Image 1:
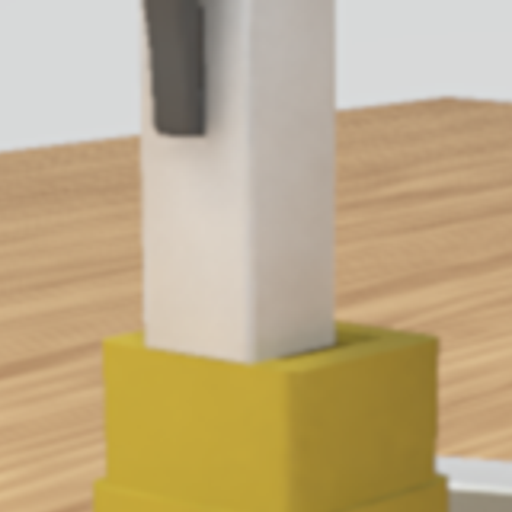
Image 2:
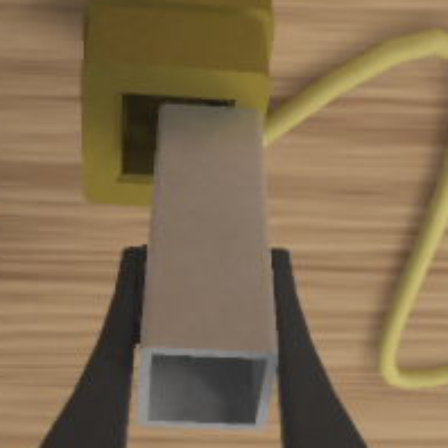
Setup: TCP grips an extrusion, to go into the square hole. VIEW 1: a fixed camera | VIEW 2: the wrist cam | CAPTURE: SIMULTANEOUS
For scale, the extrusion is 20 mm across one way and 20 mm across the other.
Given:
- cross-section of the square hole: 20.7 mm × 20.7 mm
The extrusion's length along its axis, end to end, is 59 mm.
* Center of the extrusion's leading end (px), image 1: (240, 344)
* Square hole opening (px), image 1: (272, 338)
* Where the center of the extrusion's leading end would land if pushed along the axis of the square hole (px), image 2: (207, 145)
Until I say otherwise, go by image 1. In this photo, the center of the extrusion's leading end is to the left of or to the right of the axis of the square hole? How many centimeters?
0.46 cm left
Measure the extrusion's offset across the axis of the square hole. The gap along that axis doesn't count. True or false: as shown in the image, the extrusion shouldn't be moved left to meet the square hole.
True
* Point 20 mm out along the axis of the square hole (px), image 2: (167, 210)
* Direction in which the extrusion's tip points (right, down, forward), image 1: [-0.02, 0.94, 0.34]
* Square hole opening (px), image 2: (171, 142)
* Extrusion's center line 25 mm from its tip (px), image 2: (206, 232)
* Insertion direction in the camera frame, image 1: [-0.02, 0.94, 0.34]
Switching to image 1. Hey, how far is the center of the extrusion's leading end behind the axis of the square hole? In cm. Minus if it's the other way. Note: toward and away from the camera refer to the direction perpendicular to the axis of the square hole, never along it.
-0.55
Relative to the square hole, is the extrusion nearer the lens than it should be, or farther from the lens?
Nearer
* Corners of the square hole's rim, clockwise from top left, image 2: (121, 97), (227, 104), (218, 184), (120, 177)
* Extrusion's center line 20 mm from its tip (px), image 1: (239, 202)
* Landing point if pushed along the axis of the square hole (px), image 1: (240, 345)
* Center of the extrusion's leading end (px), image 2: (207, 145)
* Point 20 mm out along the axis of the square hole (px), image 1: (272, 198)
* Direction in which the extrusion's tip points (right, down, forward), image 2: [-0.01, -0.65, 0.76]
